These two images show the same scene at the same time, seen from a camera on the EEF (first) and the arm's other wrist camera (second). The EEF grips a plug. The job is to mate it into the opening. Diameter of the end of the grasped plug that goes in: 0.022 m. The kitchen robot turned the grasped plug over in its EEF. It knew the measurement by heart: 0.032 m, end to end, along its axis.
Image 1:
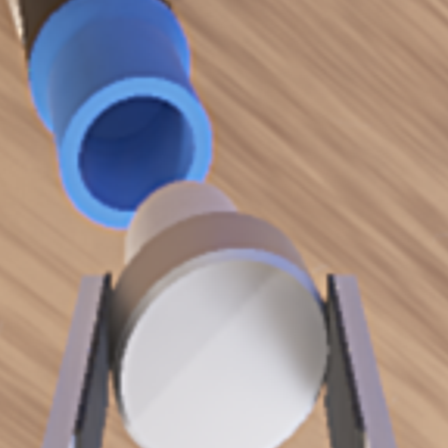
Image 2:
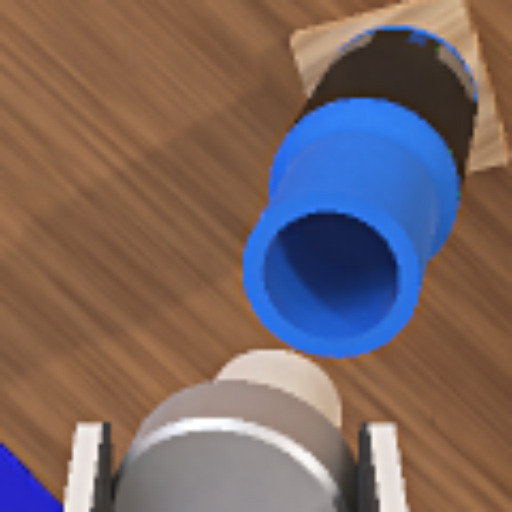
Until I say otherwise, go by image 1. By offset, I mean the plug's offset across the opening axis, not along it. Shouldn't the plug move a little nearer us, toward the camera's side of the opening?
No

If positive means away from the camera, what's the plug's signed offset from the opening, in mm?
-3.4 mm
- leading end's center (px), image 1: [183, 237]
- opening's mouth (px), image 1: [137, 153]
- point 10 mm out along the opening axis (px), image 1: [145, 178]
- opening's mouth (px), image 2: [330, 276]
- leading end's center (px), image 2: [275, 408]
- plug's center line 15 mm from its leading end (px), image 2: [254, 461]
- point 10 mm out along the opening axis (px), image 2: [320, 301]
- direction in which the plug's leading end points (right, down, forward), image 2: [0.21, -0.39, 0.90]
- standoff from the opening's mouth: 38.3 mm
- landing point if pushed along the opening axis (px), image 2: [319, 298]
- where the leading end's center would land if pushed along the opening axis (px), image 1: [146, 131]
